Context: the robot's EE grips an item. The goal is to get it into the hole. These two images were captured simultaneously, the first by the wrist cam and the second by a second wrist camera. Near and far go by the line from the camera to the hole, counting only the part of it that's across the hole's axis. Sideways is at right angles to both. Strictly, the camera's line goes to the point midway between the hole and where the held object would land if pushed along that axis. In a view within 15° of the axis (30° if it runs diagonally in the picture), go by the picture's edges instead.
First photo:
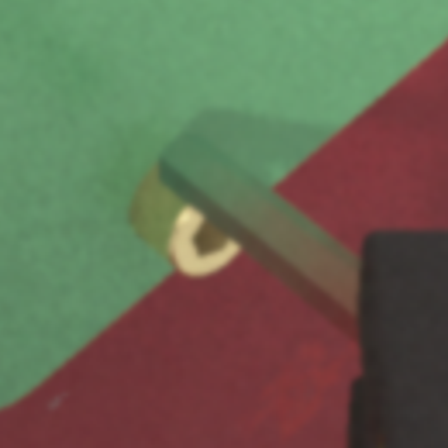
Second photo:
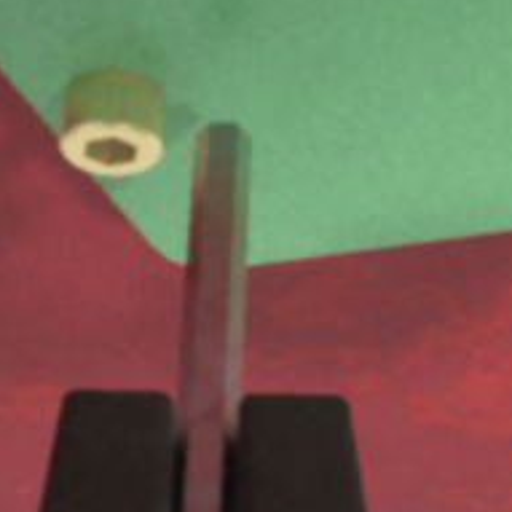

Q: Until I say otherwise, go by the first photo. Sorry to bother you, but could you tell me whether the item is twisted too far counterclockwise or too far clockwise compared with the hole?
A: Clockwise

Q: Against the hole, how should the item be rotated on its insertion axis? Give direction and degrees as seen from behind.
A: Anticlockwise 20°

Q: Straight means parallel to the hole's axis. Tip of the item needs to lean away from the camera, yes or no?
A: Yes

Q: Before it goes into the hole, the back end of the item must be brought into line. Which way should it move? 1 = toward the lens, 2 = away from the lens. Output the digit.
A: 1

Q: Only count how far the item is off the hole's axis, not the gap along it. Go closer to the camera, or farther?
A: Farther.

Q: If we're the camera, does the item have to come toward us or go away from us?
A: away from us

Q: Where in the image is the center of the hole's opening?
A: (215, 231)

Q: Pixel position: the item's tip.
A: (177, 155)

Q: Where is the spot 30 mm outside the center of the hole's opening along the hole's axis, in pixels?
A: (426, 407)

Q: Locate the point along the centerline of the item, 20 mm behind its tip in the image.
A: (322, 272)

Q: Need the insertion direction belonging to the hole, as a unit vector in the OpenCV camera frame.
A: [-0.61, -0.50, 0.61]

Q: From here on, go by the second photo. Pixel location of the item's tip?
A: (223, 132)

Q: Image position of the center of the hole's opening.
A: (110, 151)

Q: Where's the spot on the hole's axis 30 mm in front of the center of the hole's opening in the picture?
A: (88, 435)

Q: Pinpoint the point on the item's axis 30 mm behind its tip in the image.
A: (206, 425)

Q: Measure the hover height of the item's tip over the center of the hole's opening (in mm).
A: 0.2 mm

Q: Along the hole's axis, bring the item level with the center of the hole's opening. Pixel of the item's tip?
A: (223, 130)

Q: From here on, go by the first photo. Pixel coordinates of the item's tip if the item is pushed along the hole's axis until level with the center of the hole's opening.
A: (175, 154)

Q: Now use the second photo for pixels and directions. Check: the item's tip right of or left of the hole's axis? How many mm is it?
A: right, 11.4 mm

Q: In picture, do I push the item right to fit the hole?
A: No
